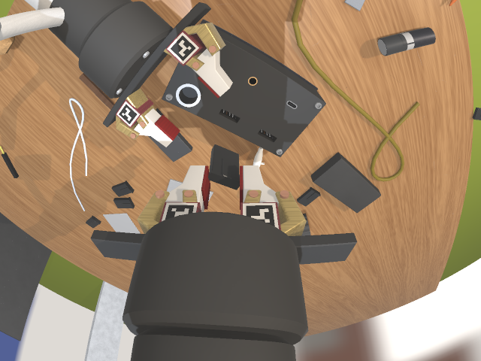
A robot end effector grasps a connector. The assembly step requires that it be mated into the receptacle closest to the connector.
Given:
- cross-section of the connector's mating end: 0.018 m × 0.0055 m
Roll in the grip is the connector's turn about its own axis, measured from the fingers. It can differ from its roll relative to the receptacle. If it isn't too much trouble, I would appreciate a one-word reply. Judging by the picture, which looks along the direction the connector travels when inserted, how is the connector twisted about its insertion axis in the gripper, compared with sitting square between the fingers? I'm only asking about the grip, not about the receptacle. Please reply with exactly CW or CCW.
CW

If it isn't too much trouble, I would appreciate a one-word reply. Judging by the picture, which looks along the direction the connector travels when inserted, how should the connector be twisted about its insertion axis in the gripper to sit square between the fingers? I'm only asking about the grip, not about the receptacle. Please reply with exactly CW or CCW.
CCW

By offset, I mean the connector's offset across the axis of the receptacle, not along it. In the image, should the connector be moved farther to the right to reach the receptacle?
Yes

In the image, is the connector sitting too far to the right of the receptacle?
No

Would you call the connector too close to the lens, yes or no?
Yes

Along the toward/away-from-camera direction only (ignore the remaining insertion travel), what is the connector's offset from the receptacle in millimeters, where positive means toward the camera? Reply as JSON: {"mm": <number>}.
{"mm": 2.1}
